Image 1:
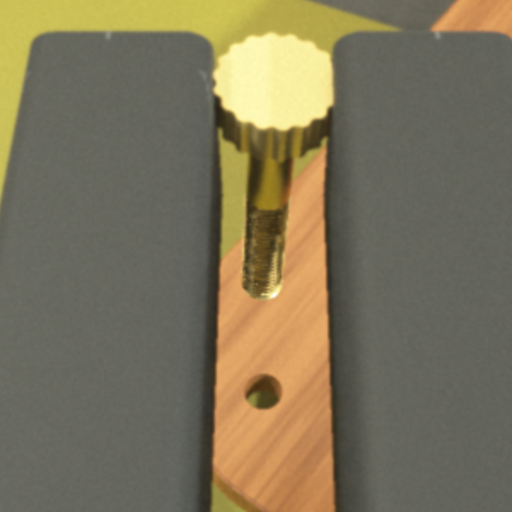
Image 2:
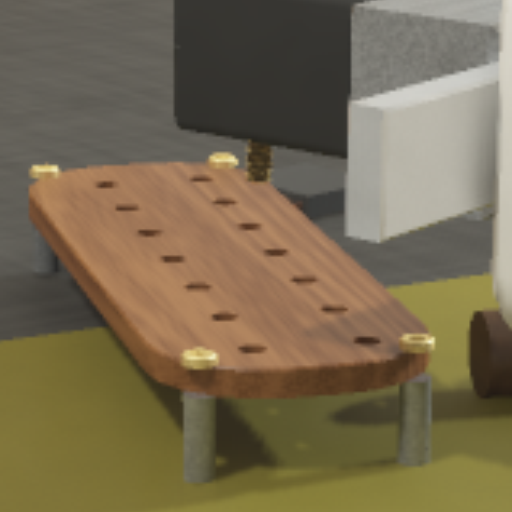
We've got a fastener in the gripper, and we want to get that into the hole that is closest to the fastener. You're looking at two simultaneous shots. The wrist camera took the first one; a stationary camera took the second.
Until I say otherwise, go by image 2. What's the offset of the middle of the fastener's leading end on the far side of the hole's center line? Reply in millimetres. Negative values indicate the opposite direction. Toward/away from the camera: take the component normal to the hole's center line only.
-1

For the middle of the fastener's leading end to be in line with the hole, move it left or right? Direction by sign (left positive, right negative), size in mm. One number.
1

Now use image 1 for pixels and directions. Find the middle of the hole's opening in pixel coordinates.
(263, 391)

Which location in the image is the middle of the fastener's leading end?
(261, 283)

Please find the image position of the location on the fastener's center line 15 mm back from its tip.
(268, 193)

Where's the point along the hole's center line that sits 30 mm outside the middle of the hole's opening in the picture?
(261, 254)

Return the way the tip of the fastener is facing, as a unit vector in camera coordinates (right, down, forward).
[-0.05, 0.63, 0.77]

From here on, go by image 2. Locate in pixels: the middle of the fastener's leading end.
(258, 180)

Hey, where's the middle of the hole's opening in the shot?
(252, 349)

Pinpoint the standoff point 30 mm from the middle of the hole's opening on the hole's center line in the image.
(253, 154)

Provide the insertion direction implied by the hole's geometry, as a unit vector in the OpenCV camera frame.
[0.01, 0.92, 0.38]

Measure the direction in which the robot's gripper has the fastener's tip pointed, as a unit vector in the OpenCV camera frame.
[-0.02, 0.94, 0.35]

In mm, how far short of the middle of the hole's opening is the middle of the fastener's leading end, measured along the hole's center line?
26 mm

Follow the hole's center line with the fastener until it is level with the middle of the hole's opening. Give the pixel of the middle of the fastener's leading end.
(257, 350)

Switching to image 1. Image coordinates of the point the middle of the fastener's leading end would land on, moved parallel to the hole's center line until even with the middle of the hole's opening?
(263, 399)

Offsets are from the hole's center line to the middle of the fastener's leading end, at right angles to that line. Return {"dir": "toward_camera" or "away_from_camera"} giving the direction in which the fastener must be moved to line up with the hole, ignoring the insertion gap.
{"dir": "away_from_camera"}

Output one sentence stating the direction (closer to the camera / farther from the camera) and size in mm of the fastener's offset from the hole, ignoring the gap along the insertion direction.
The fastener is 1 mm closer to the camera.
